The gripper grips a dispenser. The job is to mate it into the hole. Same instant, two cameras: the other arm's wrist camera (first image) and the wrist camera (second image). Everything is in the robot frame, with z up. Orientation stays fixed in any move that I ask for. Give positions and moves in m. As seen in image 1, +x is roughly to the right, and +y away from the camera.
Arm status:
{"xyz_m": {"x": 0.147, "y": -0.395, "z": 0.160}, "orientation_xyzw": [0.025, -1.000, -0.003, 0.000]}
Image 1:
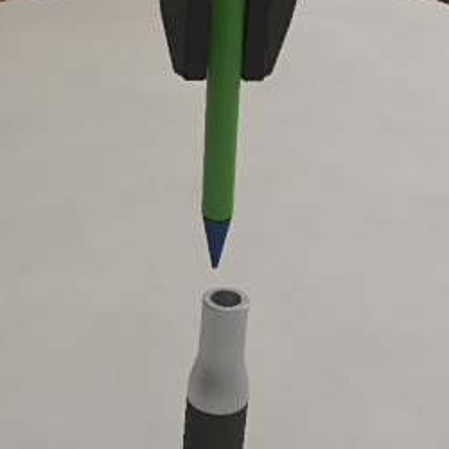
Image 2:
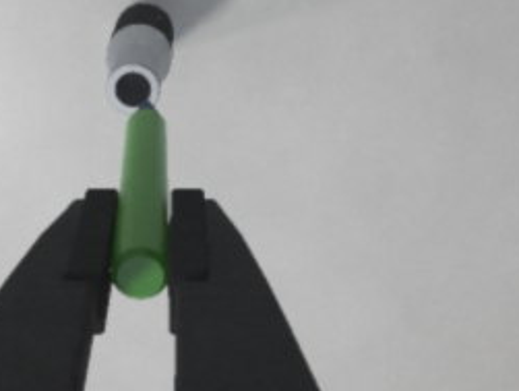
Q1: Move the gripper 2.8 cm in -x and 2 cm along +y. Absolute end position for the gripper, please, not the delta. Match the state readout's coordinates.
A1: {"x": 0.119, "y": -0.375, "z": 0.160}

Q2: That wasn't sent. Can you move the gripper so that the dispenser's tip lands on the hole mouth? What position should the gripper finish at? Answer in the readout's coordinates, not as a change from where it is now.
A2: {"x": 0.151, "y": -0.395, "z": 0.150}
